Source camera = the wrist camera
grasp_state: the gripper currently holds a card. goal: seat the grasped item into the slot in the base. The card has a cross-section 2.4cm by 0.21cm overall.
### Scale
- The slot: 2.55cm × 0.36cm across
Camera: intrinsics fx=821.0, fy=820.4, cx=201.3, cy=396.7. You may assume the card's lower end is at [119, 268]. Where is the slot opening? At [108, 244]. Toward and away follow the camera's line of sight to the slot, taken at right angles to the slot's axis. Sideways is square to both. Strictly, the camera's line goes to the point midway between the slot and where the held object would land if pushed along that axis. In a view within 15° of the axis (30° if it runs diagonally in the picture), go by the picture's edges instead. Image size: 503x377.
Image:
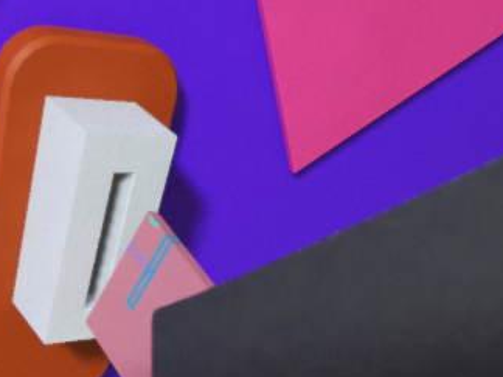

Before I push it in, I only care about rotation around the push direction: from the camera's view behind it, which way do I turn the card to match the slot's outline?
Counterclockwise
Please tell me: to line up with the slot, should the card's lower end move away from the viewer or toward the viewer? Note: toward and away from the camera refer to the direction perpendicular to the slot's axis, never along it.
Toward
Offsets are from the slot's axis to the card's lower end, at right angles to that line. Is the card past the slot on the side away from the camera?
Yes
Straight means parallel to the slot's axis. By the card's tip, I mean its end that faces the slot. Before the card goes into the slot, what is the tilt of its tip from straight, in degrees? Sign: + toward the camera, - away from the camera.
+7.6°
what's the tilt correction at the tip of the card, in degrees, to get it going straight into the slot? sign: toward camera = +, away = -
-7.6°
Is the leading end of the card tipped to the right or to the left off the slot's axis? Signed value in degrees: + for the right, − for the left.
6.3
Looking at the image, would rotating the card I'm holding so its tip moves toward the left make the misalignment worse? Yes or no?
No
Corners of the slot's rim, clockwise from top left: [114, 173], [134, 174], [102, 307], [84, 309]
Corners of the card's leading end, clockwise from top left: [147, 209], [156, 211], [94, 321], [84, 321]
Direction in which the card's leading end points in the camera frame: [-0.51, -0.72, 0.46]
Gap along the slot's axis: 4 mm
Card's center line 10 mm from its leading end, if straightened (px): [149, 300]
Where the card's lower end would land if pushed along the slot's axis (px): [108, 257]
